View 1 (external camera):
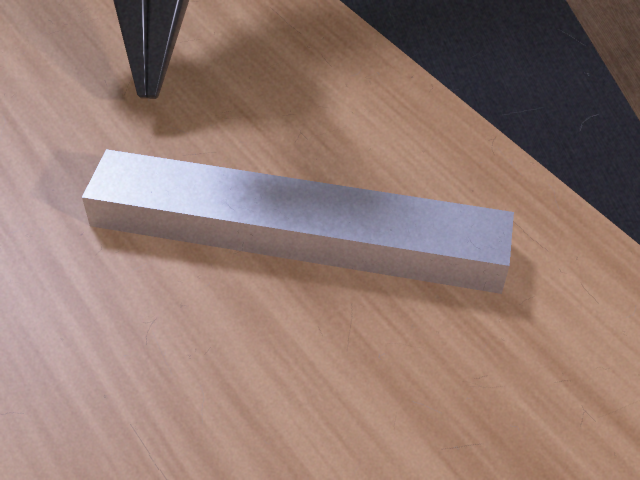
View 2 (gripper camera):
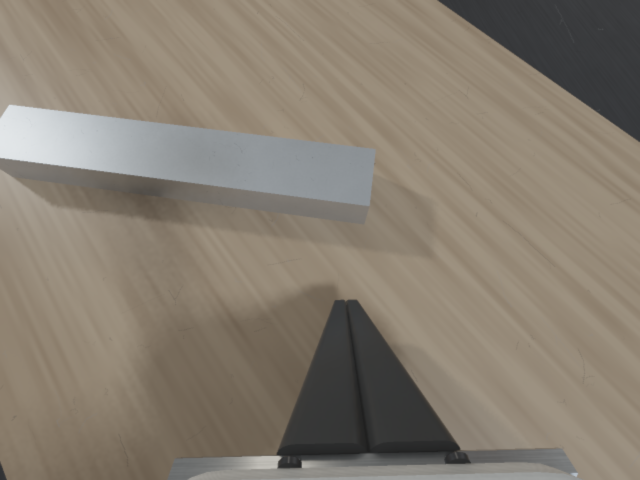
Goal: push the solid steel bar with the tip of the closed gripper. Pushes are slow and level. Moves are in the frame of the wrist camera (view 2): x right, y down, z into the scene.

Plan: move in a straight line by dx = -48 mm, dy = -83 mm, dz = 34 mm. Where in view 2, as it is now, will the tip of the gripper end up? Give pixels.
(244, 125)

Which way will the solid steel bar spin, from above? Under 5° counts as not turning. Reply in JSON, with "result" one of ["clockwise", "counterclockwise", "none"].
{"result": "counterclockwise"}
